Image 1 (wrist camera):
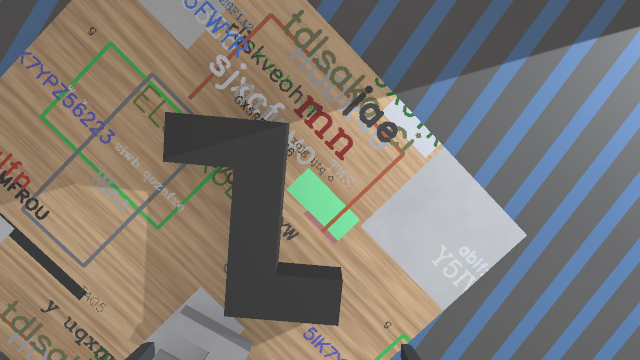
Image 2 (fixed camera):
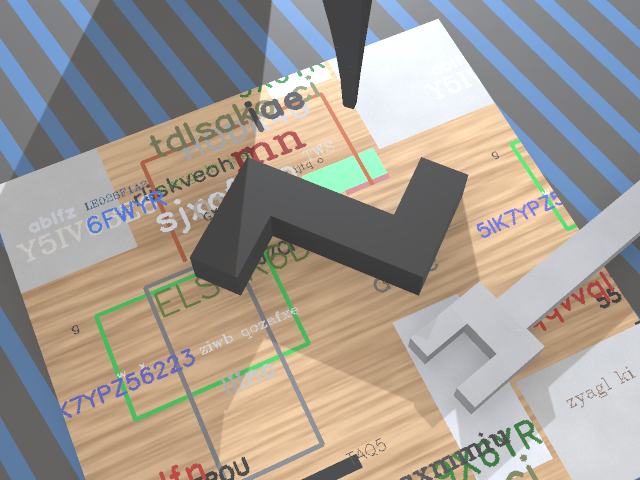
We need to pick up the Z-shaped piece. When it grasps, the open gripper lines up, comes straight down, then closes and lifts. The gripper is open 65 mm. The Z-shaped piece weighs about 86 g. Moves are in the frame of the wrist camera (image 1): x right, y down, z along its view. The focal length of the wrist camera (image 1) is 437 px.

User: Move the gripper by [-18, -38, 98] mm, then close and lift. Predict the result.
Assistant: The fingers miss it, and close on air.

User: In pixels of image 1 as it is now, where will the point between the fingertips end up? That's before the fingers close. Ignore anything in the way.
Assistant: [259, 193]
